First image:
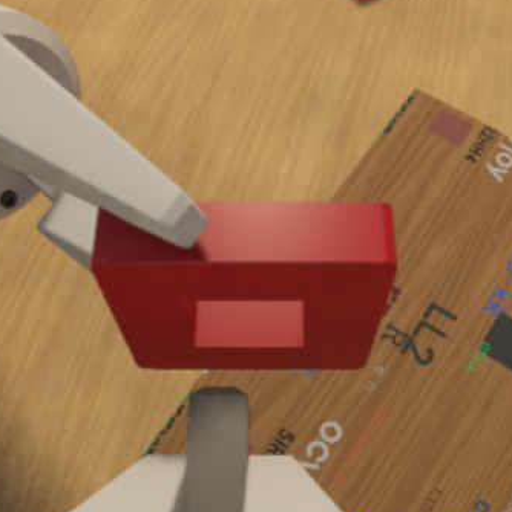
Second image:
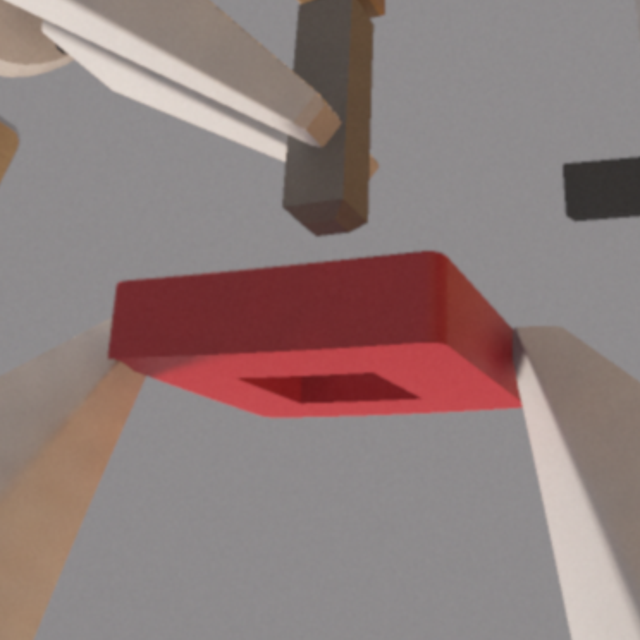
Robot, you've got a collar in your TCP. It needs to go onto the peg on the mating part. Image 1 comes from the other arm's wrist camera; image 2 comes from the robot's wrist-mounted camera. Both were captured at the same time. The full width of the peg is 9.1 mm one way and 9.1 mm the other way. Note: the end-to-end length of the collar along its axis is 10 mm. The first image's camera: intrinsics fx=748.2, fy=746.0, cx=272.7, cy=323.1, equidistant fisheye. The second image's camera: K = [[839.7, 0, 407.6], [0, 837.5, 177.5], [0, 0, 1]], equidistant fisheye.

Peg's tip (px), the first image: [220, 391]
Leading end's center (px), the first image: [247, 325]
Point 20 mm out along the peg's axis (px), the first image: [223, 280]
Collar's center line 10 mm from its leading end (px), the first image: [248, 271]
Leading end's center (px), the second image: [335, 317]
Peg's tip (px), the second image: [325, 228]
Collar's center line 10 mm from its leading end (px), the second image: [332, 388]
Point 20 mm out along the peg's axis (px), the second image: [319, 370]
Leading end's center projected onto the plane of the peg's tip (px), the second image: [338, 238]
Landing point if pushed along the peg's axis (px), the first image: [246, 392]
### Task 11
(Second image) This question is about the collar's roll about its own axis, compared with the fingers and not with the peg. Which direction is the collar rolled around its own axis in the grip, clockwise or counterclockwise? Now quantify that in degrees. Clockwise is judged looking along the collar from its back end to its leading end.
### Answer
Counterclockwise, 20°
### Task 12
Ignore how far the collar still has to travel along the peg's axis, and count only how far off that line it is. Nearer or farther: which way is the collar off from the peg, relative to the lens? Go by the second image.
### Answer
Farther
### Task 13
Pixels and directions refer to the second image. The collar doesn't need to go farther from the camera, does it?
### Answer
No, it doesn't.
